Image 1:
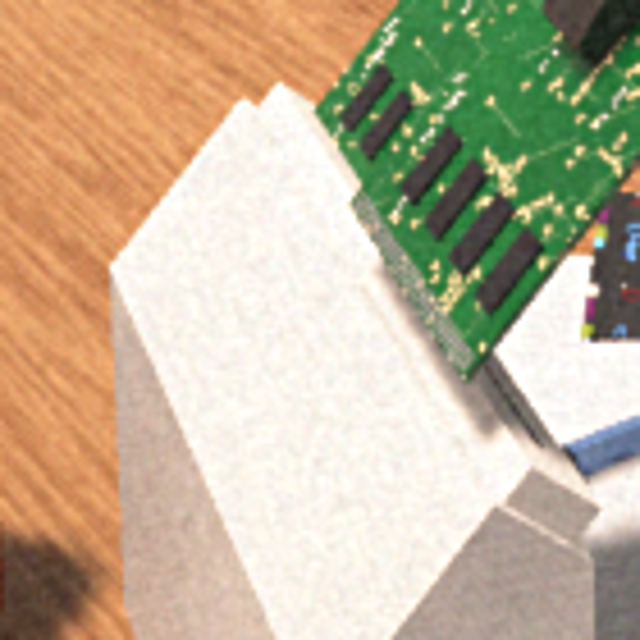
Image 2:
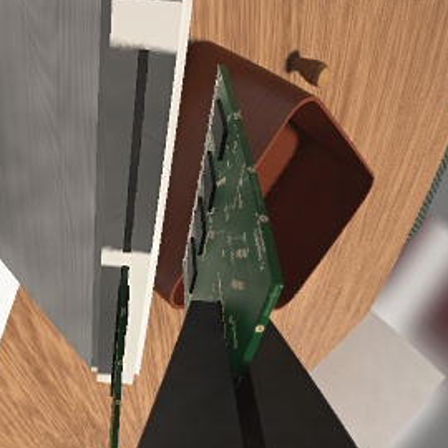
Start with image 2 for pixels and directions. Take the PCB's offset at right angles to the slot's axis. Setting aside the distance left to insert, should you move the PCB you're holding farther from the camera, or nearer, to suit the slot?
Nearer
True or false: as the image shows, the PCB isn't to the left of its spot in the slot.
True
